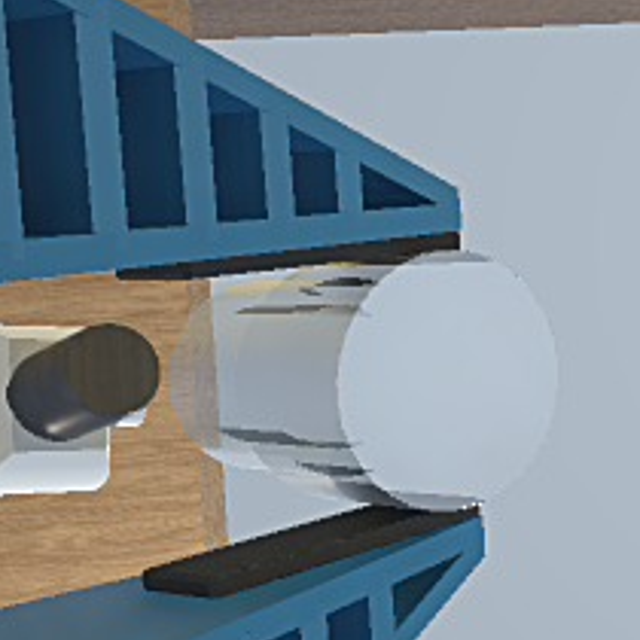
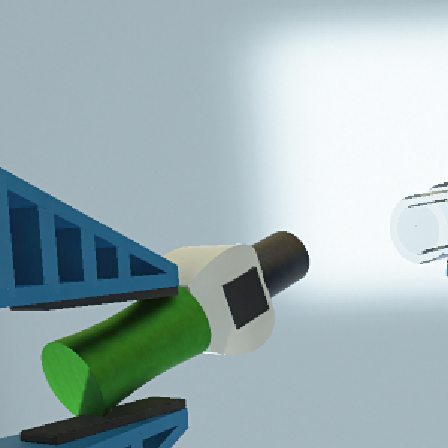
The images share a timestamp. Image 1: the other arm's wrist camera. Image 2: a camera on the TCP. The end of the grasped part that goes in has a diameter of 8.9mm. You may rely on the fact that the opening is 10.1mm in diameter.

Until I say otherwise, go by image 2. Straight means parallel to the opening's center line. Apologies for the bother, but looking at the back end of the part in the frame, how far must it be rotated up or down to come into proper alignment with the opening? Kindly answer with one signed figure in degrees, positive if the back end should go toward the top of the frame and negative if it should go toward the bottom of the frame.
+13°

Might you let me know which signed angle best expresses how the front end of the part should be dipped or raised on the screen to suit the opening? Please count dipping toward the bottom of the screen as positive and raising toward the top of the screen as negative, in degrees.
+13°

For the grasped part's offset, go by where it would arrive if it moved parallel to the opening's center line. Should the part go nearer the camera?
Yes

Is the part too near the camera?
No

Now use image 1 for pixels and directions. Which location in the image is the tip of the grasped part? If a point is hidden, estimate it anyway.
(113, 369)

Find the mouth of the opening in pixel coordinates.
(261, 374)

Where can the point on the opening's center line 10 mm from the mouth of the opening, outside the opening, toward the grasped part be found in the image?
(193, 371)

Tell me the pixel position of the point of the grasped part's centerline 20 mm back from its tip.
(15, 414)

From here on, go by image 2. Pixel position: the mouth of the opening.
(417, 229)

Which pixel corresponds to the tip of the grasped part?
(289, 254)

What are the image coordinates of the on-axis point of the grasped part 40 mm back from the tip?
(94, 369)

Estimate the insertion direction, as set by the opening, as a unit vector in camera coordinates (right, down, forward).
[0.57, -0.19, 0.80]

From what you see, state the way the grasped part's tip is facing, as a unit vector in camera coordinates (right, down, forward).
[0.52, -0.41, 0.75]

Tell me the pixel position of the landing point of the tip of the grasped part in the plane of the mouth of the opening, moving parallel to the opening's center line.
(400, 230)

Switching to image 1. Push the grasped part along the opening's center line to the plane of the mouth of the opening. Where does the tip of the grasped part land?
(313, 375)

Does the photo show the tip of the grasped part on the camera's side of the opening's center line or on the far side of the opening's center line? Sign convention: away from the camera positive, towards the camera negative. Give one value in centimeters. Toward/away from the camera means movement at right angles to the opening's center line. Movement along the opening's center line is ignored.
0.43
